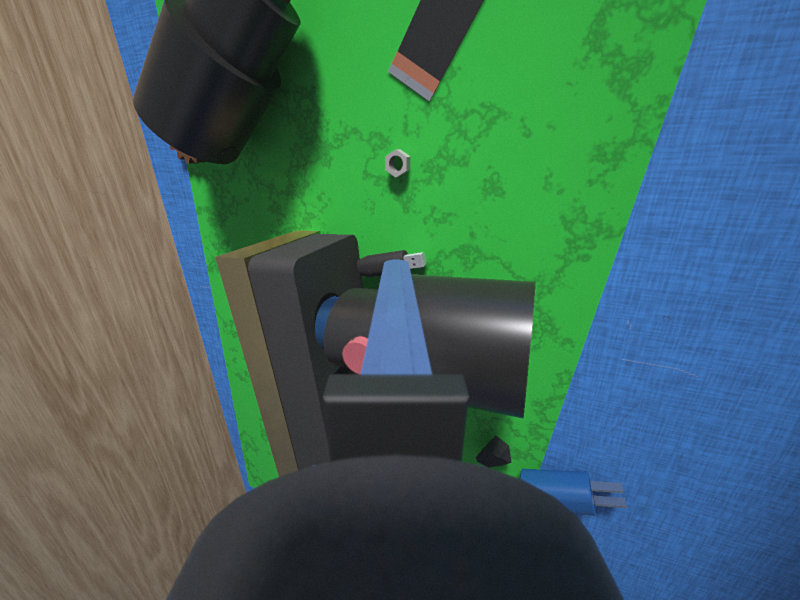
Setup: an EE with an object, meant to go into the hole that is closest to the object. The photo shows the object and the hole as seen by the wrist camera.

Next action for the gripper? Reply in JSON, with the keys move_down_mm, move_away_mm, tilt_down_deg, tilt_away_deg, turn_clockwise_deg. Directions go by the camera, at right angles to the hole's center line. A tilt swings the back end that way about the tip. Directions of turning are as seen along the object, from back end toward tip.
{"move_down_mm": -3.1, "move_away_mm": 16.9, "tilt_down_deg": 0, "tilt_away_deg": 0, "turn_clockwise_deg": 0}
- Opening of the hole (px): [329, 317]
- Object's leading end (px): [330, 323]
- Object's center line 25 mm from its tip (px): [371, 328]
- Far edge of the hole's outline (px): [342, 319]
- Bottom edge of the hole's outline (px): [326, 343]
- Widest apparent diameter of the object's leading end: 52 px
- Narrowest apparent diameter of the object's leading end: 28 px
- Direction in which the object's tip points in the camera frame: [-0.93, -0.08, 0.36]
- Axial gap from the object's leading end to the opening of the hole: 11.8 mm
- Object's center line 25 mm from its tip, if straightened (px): [371, 328]
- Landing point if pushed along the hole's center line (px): [312, 321]
